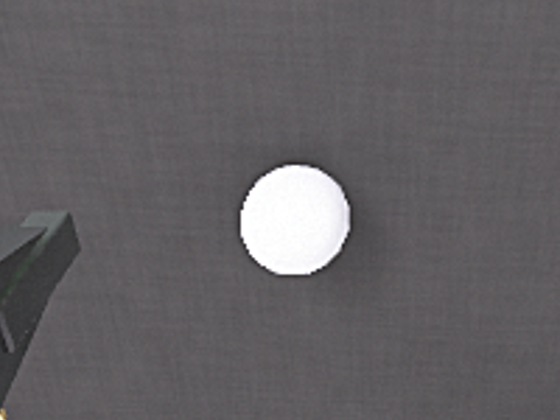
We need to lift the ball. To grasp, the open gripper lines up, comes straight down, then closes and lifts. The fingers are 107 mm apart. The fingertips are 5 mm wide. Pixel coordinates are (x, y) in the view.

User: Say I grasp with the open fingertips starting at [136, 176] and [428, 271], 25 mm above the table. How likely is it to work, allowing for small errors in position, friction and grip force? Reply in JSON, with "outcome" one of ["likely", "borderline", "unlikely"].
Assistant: {"outcome": "borderline"}
